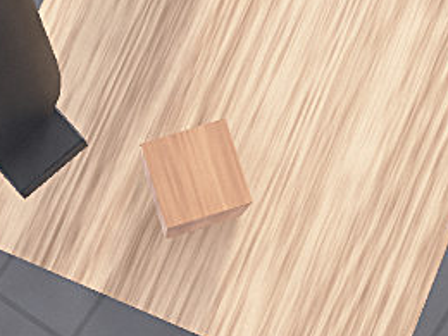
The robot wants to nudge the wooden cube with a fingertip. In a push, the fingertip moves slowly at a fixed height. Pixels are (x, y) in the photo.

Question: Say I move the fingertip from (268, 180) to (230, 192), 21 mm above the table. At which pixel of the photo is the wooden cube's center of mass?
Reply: (193, 182)

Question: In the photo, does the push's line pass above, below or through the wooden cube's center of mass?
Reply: Below it

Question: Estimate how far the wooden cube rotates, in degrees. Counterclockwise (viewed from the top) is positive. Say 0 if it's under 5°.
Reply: -10
